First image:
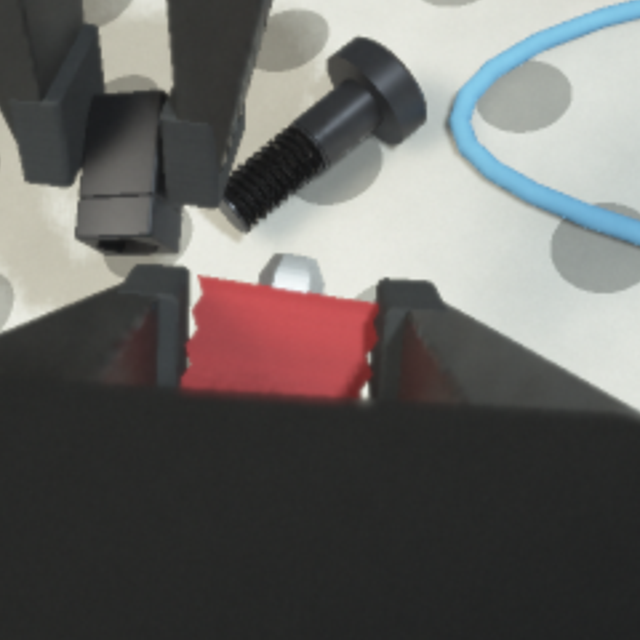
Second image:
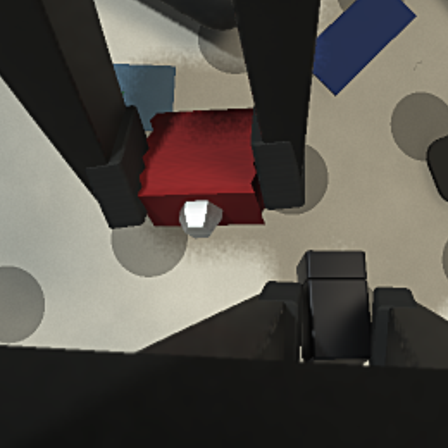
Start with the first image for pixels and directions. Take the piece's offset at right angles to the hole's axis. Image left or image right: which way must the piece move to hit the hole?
Image left
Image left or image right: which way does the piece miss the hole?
Image right
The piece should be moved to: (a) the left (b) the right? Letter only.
a
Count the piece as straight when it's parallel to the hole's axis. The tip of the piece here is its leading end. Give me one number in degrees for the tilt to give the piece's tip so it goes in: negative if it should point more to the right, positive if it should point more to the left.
+5°
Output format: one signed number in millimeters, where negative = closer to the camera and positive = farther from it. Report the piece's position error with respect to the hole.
-16.9
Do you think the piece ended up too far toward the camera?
Yes
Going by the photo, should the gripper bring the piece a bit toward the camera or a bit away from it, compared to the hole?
A bit away from the camera, 16.9 mm.
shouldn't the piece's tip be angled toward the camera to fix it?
no
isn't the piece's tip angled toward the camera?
yes
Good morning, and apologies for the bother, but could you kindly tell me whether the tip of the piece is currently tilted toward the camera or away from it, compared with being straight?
Toward
